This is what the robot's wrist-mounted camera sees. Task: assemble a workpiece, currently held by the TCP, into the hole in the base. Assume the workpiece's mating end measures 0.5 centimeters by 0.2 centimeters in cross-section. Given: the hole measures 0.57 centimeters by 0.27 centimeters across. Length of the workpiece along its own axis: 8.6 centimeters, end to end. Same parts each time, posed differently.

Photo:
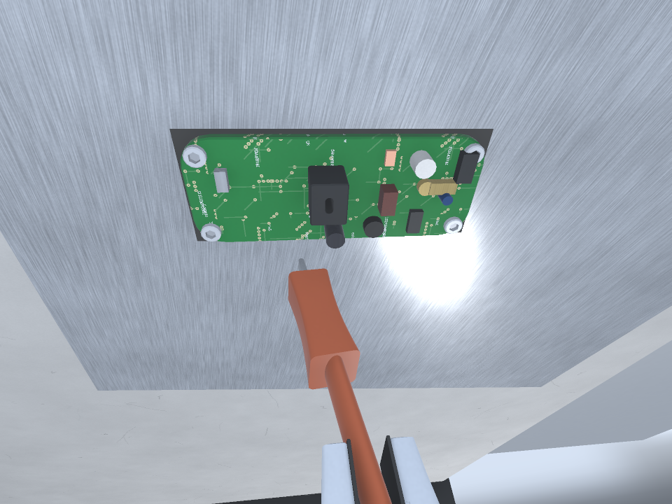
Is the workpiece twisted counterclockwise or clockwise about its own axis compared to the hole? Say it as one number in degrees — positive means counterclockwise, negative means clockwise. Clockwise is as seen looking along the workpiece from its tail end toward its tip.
-3

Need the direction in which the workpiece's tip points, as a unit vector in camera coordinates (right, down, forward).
[-0.26, -0.57, 0.78]

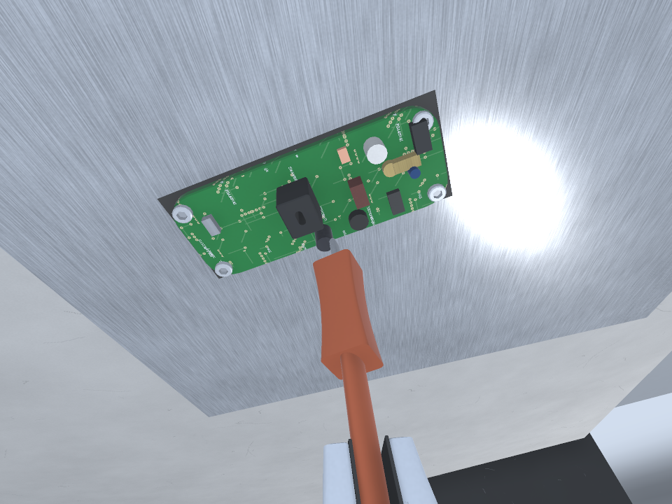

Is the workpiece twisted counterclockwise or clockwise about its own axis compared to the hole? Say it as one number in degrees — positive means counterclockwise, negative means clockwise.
6

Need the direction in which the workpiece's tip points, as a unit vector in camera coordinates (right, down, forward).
[-0.11, -0.68, 0.73]

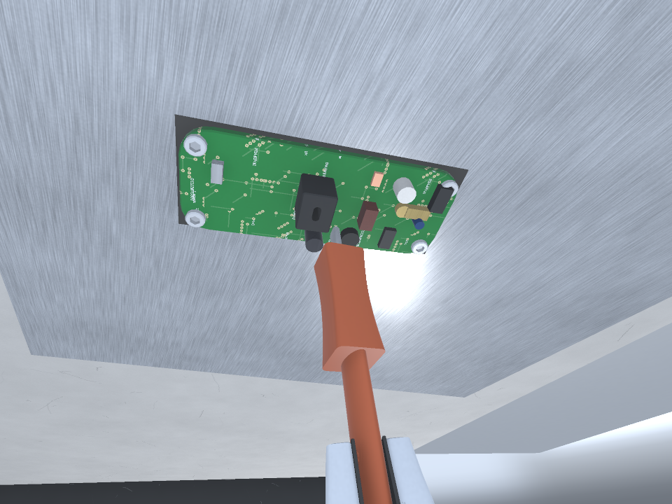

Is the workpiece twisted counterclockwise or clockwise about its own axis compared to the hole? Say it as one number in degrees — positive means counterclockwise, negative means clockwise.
-5

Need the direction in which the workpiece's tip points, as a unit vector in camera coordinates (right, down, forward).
[-0.10, -0.74, 0.67]

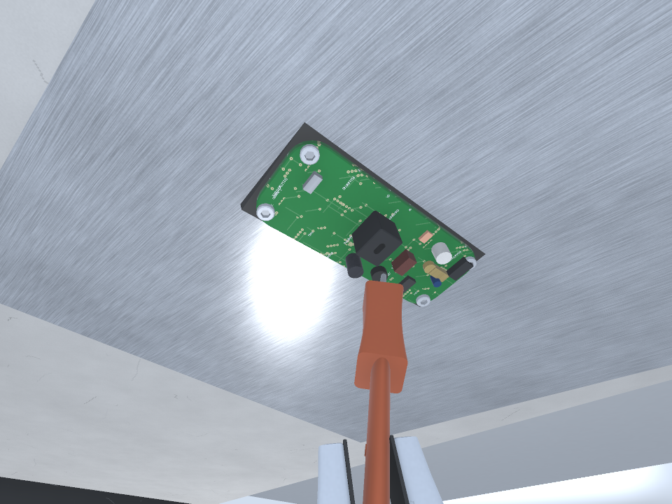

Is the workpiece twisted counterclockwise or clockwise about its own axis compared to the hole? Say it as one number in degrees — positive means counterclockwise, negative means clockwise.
35

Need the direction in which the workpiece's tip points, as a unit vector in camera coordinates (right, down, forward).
[0.13, -0.48, 0.87]

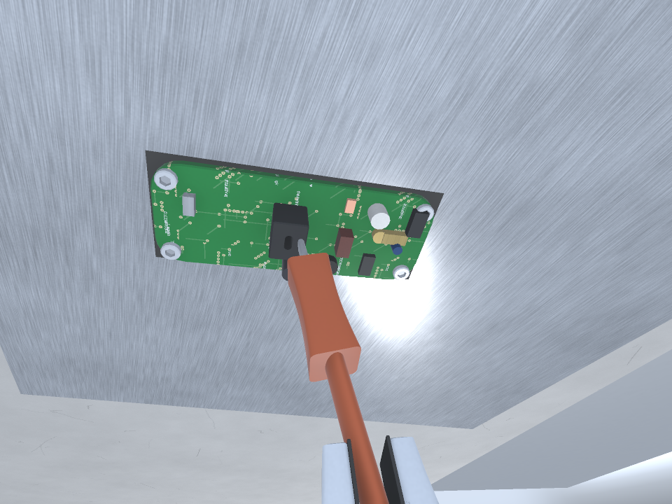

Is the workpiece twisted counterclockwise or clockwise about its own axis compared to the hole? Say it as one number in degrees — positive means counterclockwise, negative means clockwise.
9

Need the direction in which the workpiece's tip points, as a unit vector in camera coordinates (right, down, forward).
[-0.25, -0.67, 0.70]

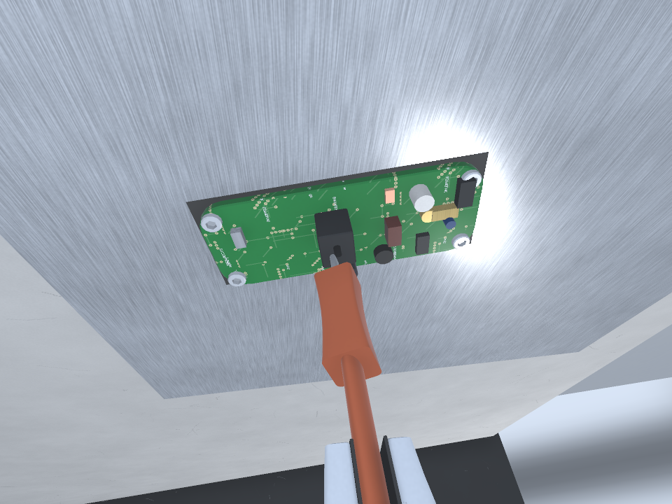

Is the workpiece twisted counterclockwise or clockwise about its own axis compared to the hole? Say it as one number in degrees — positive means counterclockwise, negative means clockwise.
13

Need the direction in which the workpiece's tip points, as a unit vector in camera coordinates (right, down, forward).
[-0.11, -0.59, 0.80]

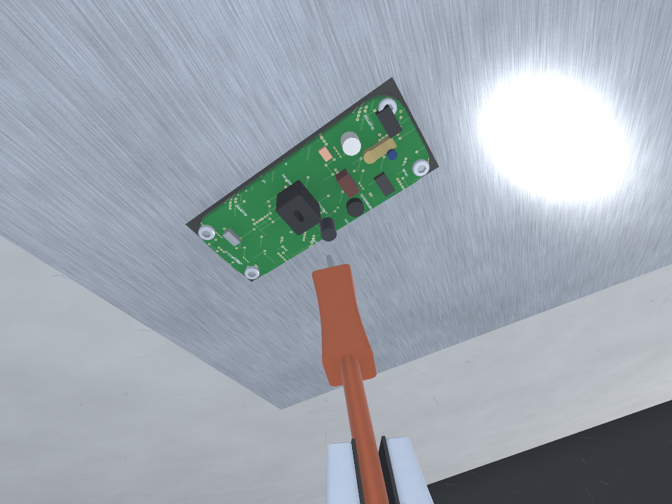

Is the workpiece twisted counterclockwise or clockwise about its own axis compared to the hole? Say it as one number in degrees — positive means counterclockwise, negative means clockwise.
-23

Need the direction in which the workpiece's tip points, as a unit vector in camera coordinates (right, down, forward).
[-0.13, -0.59, 0.80]

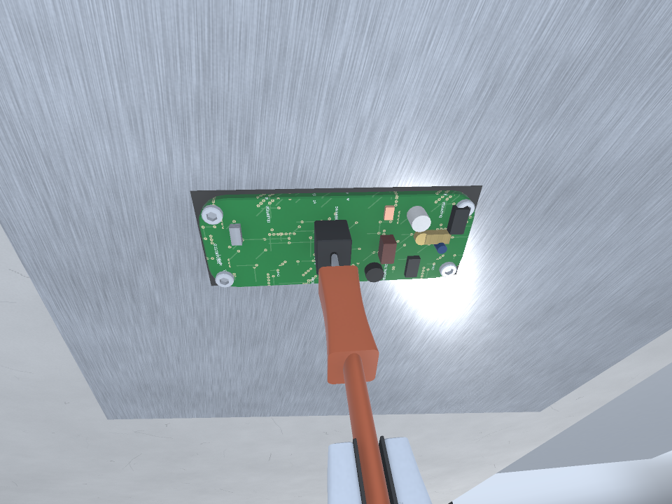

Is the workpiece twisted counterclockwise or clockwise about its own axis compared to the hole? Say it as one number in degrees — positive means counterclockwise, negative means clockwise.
0

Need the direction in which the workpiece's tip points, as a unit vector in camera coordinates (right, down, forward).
[-0.11, -0.59, 0.80]
